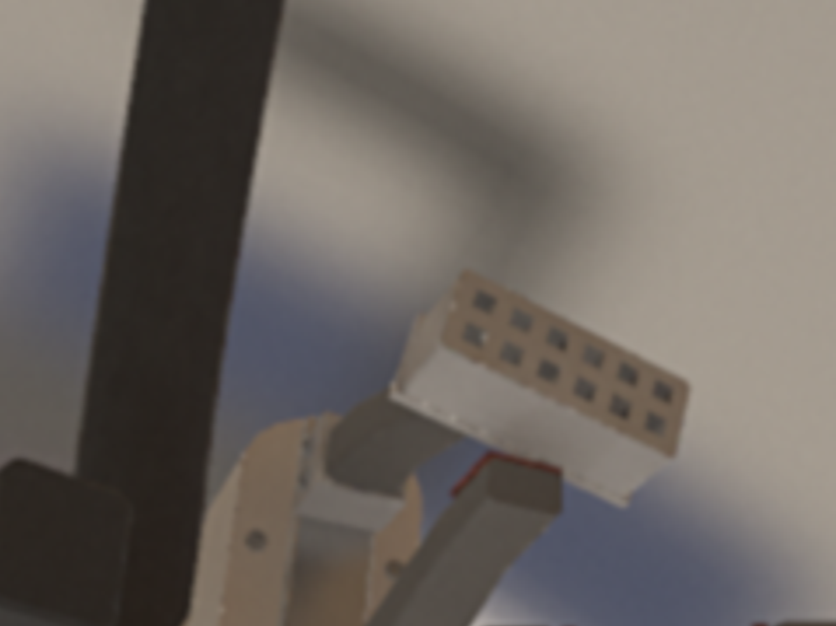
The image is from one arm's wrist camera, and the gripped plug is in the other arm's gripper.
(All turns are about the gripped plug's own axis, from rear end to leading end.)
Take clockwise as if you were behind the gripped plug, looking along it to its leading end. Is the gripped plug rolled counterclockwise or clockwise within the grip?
counterclockwise

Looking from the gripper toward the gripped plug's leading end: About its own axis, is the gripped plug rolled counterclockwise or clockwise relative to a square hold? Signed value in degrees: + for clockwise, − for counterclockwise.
-12

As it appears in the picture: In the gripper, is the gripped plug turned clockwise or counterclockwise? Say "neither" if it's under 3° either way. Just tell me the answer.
clockwise

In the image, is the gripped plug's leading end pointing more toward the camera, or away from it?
toward
